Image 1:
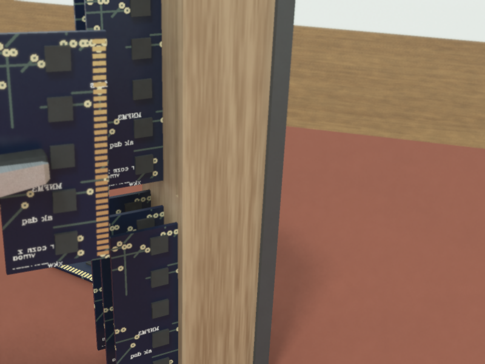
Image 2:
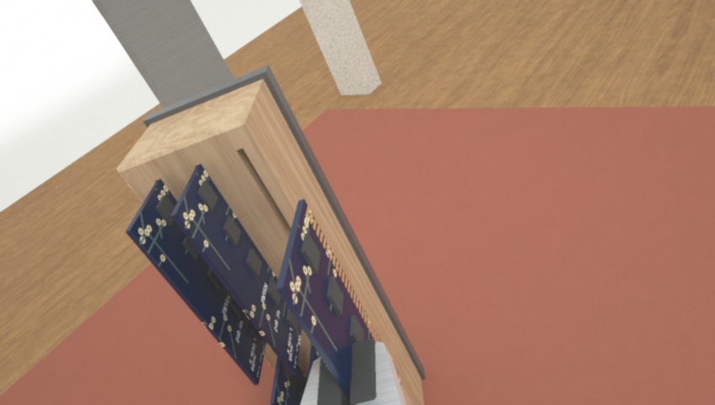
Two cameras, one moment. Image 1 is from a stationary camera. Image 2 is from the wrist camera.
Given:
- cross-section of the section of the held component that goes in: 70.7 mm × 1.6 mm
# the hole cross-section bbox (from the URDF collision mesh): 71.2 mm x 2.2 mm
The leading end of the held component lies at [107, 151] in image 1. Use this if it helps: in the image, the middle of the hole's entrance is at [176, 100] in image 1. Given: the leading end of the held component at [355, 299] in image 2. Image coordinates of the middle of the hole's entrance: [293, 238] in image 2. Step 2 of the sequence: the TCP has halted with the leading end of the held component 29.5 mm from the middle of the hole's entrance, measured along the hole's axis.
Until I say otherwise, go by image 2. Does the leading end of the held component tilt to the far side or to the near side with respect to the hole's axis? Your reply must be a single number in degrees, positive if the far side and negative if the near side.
+0.9

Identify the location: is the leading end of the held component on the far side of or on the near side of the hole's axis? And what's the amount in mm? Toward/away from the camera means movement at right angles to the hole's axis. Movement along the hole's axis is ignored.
4 mm to the near side

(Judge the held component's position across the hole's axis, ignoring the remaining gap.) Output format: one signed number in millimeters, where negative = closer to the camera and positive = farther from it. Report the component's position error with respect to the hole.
-4

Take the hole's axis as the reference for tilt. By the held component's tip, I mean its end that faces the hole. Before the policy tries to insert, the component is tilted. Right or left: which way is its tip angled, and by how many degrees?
Right, 2.6 degrees

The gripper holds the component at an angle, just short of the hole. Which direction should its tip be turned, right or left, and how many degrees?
Left, 2.6 degrees
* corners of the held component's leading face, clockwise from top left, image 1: [105, 34], [106, 36], [110, 253], [108, 250]
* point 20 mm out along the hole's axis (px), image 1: [117, 107]
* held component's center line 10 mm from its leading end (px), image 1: [73, 155]
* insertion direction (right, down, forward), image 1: [0.89, -0.17, 0.43]
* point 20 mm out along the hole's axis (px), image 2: [286, 281]
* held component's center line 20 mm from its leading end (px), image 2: [352, 358]
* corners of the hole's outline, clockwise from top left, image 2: [237, 153], [244, 150], [338, 306], [332, 308]
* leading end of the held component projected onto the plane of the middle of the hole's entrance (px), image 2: [356, 233]
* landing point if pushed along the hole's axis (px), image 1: [200, 137]
